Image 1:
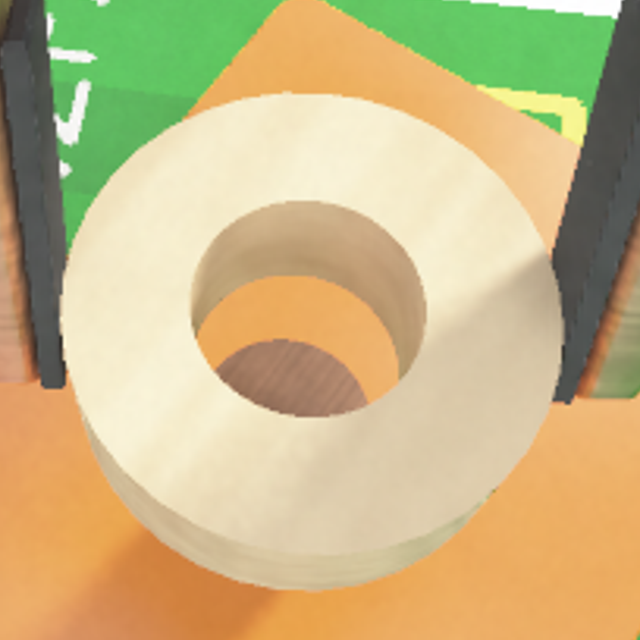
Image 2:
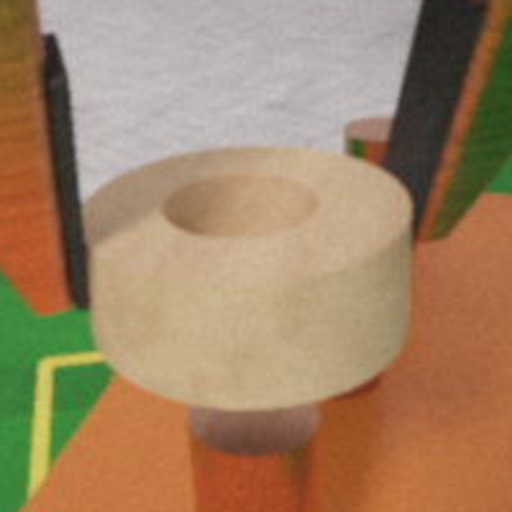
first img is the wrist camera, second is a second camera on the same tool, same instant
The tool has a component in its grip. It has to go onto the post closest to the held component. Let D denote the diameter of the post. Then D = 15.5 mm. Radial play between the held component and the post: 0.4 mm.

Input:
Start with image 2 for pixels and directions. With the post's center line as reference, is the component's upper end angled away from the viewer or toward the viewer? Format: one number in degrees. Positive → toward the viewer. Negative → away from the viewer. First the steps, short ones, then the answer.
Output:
Lower end at [245, 313]
10 mm back along its center line: [240, 233]
If it were straight, that would be at [240, 233]
The difference has a component of 0.0 px toward the viewer
At about 4.18 px/mm, that's 0.0 / 4.18 = 0.0 mm
Its upper end leans asin(0.0 / 10) = 0° that way
=> 0
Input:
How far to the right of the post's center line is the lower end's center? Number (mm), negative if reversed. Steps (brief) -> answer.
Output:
Lower end at [245, 313], post at [251, 412]
Gap along the axis ≈ 13.6 mm
Pushed straight on, it lands at [251, 412]
Its miss has a component of 0.0 px to the right
Scale that way ≈ 8.57 px/mm
Offset = 0.0 / 8.57 = 0.0 mm
=> 0.0
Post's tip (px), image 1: [283, 420]
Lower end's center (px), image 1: [293, 369]
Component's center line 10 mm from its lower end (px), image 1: [303, 323]
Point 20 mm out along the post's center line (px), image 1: [299, 341]
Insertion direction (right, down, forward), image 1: [0.07, 0.42, 0.90]
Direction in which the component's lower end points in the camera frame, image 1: [0.07, 0.42, 0.90]
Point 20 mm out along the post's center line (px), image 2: [242, 263]
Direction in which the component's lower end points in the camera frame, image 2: [0.12, 0.92, 0.38]
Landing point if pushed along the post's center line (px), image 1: [283, 420]
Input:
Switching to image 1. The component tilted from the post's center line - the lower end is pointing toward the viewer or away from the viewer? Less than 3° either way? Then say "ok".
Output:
ok
